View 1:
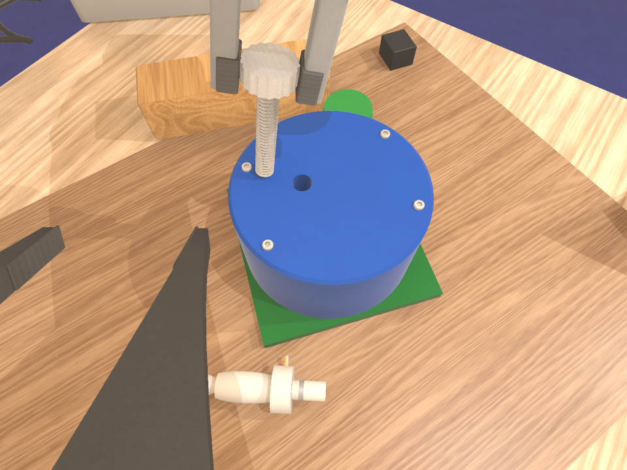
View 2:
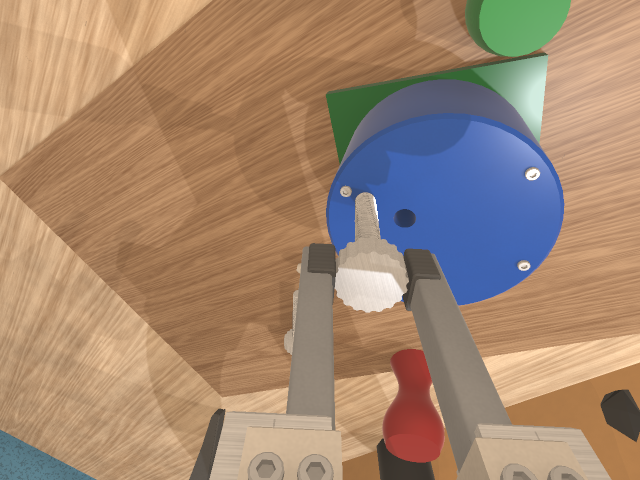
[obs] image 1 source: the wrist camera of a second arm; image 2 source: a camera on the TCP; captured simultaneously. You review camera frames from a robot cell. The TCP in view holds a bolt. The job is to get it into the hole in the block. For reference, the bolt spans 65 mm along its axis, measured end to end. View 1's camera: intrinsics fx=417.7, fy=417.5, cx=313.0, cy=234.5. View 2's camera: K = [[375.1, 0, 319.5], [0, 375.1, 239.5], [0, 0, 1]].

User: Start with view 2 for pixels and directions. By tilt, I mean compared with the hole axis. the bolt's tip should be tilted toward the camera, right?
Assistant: yes
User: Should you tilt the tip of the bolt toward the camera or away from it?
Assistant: toward
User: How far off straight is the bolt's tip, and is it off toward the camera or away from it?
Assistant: 6°, away from the camera
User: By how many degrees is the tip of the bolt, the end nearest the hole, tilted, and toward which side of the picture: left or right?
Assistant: 8° to the left
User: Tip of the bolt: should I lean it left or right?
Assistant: Right.
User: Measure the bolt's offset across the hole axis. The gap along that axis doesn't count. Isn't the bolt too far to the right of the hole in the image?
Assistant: No
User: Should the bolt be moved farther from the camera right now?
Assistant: Yes
